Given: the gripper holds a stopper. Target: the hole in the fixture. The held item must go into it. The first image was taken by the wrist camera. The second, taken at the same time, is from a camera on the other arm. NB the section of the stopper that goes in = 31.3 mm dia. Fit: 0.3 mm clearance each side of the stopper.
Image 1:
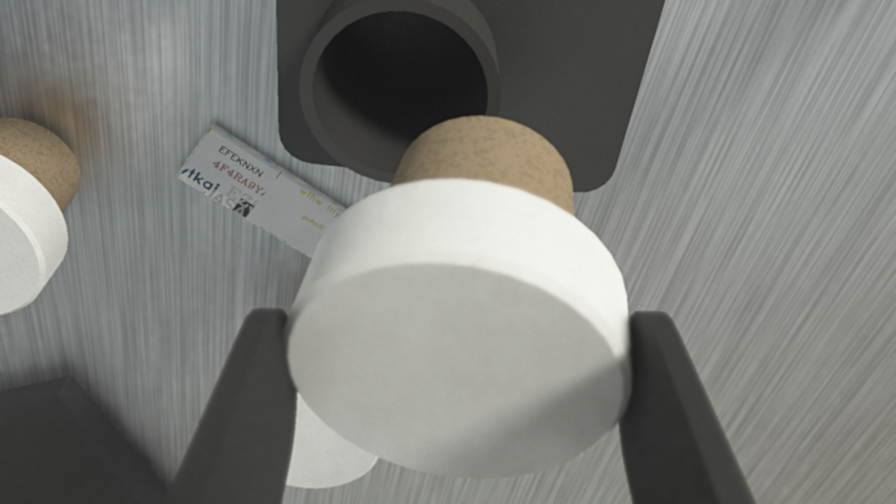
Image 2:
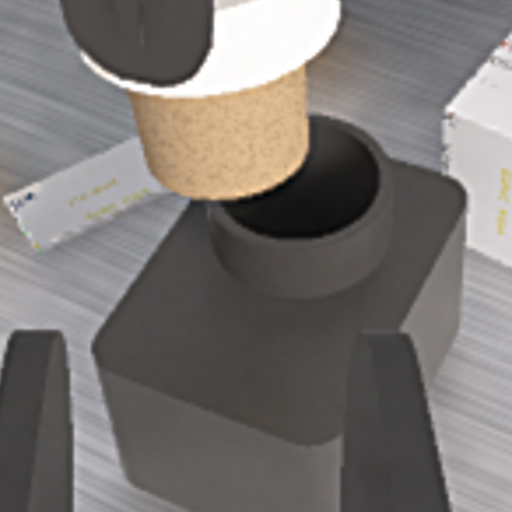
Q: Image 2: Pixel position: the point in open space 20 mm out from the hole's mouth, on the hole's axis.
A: [292, 103]

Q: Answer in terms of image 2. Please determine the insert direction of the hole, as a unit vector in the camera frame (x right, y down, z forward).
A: [0.10, 0.67, 0.73]

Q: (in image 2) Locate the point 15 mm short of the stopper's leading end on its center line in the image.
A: [216, 77]

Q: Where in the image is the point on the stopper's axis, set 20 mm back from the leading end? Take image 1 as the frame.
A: [469, 275]

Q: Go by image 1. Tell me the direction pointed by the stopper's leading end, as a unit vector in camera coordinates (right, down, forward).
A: [0.13, -0.66, 0.74]

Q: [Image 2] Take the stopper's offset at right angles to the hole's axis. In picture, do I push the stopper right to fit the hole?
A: Yes

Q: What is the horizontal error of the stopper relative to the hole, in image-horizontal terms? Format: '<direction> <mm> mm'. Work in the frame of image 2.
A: left 12.6 mm

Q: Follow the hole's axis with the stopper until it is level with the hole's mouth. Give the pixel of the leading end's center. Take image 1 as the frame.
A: [480, 134]

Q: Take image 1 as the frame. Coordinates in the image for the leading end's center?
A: [483, 192]

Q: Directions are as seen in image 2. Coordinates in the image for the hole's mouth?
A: [298, 178]

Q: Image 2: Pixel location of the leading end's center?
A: [226, 147]

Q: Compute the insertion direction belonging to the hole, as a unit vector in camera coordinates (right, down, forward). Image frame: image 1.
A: [0.01, -0.60, 0.80]

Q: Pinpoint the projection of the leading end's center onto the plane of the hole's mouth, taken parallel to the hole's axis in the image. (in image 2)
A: [235, 225]

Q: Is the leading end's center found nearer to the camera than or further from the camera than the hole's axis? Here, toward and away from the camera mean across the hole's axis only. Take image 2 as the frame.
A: Nearer

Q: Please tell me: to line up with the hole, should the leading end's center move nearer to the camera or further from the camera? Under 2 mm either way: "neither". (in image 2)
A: Further

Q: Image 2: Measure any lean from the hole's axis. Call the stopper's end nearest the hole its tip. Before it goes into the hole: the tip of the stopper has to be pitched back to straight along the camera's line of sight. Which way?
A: Away from the lens

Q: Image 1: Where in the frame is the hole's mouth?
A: [400, 98]

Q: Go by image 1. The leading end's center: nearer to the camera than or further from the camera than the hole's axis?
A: Further

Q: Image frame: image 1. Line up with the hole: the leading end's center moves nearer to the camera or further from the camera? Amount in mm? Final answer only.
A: Nearer, 6.8 mm
